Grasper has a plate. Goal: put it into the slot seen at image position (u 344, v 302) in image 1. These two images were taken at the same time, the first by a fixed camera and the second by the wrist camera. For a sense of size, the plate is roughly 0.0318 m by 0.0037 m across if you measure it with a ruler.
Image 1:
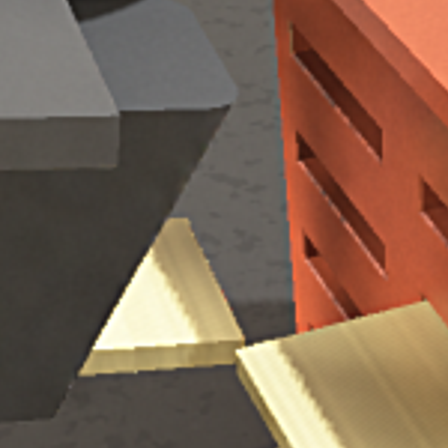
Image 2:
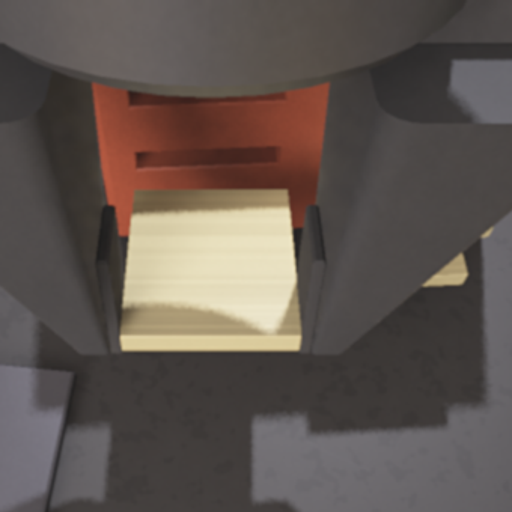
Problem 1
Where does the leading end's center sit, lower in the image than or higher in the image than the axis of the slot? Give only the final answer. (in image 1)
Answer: Higher
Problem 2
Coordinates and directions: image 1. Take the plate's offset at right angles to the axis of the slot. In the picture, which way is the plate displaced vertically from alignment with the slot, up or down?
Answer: Up
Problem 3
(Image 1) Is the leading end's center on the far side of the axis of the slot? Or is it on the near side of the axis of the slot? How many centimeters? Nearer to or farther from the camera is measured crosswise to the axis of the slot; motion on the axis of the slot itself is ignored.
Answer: Near side, 0.4 cm
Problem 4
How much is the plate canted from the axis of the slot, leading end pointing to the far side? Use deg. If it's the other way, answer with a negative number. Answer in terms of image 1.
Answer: 3
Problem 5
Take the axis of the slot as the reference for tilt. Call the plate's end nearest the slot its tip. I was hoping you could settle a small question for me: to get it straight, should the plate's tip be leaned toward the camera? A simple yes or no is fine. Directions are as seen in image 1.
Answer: Yes
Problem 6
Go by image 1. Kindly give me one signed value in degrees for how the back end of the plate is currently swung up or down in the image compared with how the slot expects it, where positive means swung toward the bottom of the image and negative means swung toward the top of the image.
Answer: -10°
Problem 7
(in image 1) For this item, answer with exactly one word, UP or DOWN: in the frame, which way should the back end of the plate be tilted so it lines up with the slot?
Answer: DOWN
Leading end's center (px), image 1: (213, 287)
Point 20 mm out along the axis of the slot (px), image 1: (211, 336)
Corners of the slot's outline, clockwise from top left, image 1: (303, 231), (387, 351), (388, 379), (304, 258)
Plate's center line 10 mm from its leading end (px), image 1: (142, 291)
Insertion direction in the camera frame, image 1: [0.92, -0.27, 0.29]
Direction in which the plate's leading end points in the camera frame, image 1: [0.93, -0.09, 0.35]
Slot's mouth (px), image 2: (208, 158)
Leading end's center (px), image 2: (210, 196)
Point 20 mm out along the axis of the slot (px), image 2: (213, 226)
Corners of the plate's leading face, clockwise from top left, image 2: (134, 188), (287, 188), (285, 204), (135, 204)
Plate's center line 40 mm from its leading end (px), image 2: (210, 338)
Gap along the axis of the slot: 1.9 cm
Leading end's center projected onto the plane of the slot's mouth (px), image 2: (205, 131)
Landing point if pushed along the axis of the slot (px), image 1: (340, 255)
